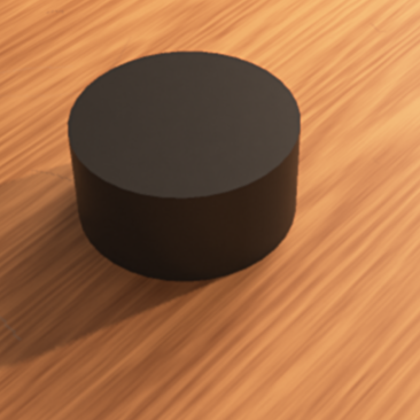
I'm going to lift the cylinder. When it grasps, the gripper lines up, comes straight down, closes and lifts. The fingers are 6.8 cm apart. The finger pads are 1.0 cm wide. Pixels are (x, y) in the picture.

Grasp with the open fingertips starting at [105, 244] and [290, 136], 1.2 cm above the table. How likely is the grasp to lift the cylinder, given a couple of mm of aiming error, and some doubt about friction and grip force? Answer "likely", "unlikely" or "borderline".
borderline
